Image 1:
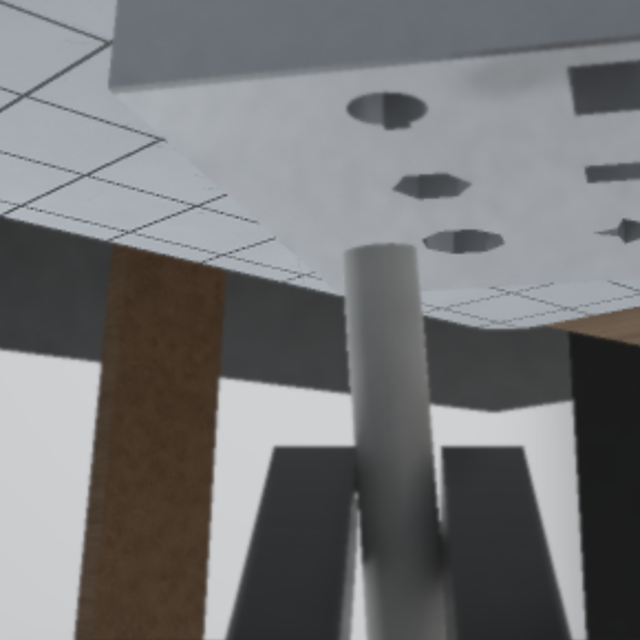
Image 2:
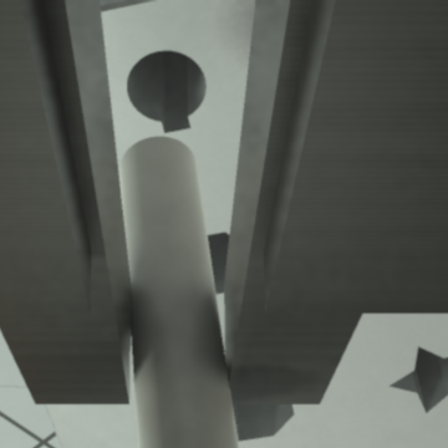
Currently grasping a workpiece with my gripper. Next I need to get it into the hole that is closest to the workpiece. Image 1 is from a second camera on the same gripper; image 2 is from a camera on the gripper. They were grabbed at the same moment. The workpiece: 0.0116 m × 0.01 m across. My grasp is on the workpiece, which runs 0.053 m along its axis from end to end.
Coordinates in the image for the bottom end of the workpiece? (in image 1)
(379, 252)

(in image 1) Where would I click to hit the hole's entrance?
(387, 109)

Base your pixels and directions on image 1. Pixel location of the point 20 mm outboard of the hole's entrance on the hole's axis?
(386, 247)

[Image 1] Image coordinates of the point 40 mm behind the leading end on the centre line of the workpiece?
(402, 570)

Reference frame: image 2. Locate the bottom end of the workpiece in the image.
(158, 168)

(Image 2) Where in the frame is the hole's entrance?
(166, 87)

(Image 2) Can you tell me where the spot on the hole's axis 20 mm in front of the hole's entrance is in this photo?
(165, 161)

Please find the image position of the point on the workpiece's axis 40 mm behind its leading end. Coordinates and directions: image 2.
(182, 391)

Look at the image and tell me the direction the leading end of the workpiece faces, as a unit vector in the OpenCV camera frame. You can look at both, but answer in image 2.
[-0.08, -0.69, 0.72]

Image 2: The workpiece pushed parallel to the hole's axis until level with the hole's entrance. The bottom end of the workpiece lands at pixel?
(160, 92)

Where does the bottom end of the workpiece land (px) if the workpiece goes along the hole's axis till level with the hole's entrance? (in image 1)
(380, 111)

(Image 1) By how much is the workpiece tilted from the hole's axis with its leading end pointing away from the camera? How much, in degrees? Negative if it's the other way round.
-4

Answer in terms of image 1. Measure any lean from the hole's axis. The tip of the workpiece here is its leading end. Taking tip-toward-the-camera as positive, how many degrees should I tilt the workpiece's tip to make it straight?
-4 degrees

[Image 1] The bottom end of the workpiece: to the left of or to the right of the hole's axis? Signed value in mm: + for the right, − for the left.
-0.9

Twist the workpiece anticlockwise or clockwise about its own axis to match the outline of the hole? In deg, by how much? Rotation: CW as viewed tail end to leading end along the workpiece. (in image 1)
anticlockwise, 13 deg

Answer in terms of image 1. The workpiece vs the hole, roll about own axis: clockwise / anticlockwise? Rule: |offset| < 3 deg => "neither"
clockwise

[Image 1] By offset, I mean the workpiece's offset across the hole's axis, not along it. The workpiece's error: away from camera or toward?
Away from the camera.

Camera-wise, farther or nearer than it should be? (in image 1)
Farther

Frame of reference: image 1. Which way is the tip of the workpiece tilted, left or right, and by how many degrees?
Left, 4 degrees

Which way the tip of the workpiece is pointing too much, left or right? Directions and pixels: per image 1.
It points too much to the left.

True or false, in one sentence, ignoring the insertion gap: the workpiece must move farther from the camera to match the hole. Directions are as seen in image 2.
False, it must not move farther from the camera.
